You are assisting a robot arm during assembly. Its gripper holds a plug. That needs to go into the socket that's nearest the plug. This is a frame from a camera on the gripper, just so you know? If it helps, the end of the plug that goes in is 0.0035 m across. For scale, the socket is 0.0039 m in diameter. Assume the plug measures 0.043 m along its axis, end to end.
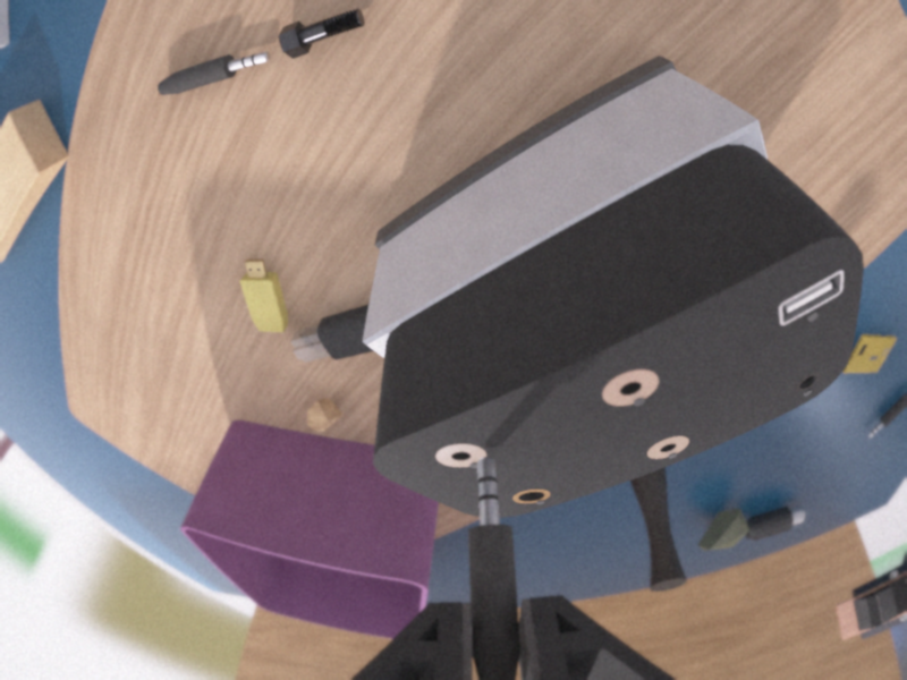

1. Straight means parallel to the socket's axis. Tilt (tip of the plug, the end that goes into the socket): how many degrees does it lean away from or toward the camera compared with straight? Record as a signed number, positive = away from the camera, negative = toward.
-3°
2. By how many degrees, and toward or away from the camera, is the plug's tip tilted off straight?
3 degrees, toward the camera.
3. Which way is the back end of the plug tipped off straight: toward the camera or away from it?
The back end is tipped away from the camera.
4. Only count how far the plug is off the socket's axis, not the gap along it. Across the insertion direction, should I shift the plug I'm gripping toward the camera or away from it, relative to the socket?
I should shift it away from the camera.
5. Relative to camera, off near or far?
Near
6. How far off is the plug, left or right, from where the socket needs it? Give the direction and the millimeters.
4.8 mm right
